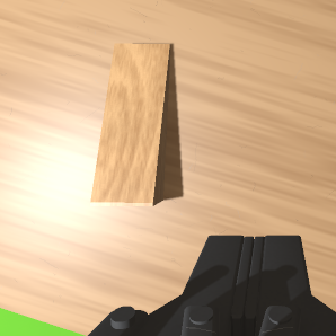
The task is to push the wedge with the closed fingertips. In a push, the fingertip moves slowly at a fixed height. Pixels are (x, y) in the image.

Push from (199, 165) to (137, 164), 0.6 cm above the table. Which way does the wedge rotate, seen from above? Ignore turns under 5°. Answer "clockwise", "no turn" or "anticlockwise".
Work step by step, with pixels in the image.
In the image, it goes mostly left.
The center of mass is at (133, 141).
The push's line passes below the center of mass.
Pushing left, below the center of mass, turns it clockwise.
Answer: clockwise
